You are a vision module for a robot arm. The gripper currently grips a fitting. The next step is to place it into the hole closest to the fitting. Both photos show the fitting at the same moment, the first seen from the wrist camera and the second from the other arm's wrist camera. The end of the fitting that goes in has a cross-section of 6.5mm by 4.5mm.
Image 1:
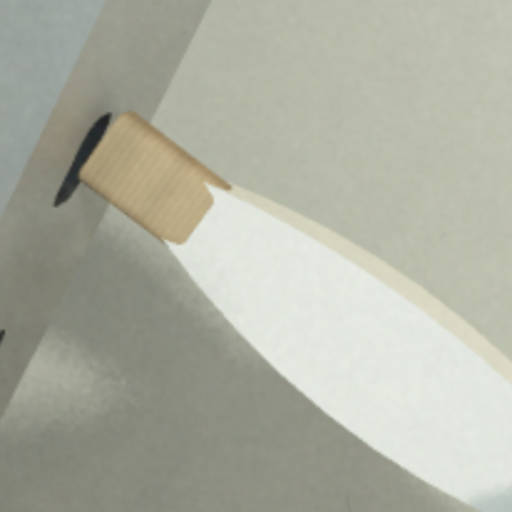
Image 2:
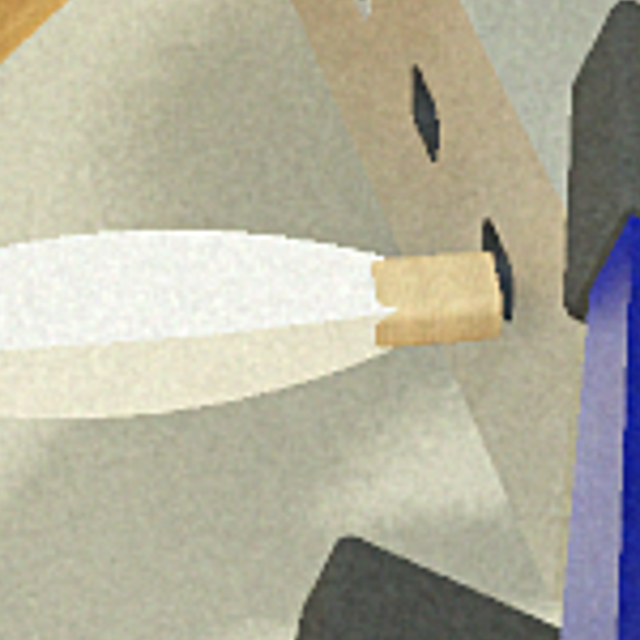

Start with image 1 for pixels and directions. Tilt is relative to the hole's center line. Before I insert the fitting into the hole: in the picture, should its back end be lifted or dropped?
Lifted
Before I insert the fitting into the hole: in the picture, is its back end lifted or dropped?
Dropped
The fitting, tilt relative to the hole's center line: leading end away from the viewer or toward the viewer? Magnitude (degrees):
toward, 2°
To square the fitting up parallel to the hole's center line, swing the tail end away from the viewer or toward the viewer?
toward
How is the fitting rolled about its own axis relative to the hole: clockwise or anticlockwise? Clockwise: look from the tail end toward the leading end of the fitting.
clockwise
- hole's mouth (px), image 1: (82, 160)
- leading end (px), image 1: (104, 143)
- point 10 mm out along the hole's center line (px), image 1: (198, 228)
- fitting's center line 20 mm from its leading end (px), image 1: (315, 303)
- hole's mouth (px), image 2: (497, 270)
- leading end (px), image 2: (494, 294)
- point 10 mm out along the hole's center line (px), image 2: (371, 290)
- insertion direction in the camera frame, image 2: [0.95, -0.16, 0.27]
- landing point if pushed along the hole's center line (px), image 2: (503, 293)
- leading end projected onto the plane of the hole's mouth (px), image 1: (95, 138)
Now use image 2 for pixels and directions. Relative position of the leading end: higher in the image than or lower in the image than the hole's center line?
lower
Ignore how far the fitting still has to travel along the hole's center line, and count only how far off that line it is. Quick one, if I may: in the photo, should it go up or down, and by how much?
Up, 2 mm
